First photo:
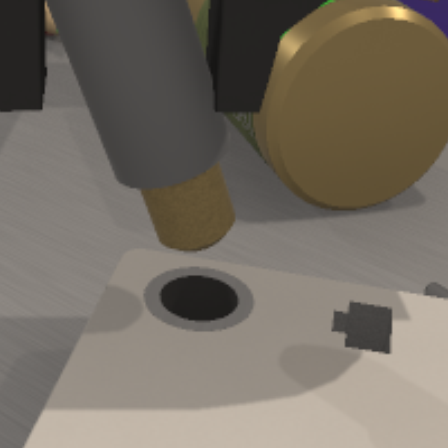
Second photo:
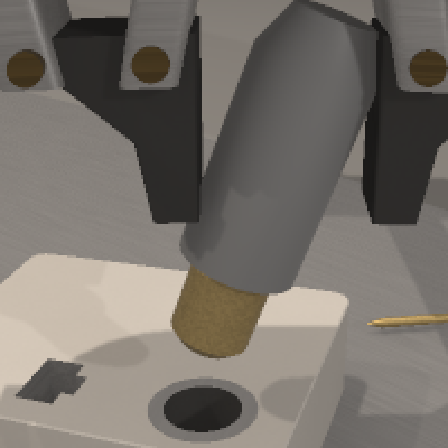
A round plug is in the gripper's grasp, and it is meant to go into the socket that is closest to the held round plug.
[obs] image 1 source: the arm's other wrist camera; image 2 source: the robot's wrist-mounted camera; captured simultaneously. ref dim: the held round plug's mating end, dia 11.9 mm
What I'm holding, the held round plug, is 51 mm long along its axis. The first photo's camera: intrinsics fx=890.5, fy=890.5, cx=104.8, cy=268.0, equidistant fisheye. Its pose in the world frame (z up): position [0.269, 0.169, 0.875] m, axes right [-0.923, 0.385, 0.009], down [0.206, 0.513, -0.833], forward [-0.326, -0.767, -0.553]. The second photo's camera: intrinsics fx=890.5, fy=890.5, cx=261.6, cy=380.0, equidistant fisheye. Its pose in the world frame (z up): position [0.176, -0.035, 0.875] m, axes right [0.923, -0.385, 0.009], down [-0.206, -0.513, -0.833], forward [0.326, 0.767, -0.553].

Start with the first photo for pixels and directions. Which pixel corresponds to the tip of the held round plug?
[199, 234]

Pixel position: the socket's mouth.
[199, 297]

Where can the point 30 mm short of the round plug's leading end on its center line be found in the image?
[135, 52]

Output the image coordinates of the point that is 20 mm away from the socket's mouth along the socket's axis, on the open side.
[208, 183]

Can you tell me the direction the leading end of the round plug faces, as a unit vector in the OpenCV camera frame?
[0.33, 0.78, 0.54]

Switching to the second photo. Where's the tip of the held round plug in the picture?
[205, 342]

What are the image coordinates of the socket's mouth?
[202, 408]

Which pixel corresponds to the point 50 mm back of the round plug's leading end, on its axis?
[333, 22]

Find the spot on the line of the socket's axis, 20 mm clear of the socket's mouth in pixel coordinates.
[198, 293]

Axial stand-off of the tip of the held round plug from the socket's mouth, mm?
12 mm

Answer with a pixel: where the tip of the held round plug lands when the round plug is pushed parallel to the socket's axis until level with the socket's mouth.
[207, 406]

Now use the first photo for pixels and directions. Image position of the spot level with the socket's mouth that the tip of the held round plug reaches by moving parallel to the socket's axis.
[194, 299]

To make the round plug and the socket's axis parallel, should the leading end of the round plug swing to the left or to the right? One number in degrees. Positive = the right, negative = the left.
-19

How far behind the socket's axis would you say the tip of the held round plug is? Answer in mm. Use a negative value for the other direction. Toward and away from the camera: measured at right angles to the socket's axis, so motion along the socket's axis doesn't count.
-1

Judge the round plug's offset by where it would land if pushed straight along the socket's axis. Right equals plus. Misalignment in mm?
-1 mm

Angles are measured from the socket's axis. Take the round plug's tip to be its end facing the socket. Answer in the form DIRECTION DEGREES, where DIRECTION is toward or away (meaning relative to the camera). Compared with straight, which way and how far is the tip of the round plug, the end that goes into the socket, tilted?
away 4

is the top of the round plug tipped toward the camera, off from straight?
yes
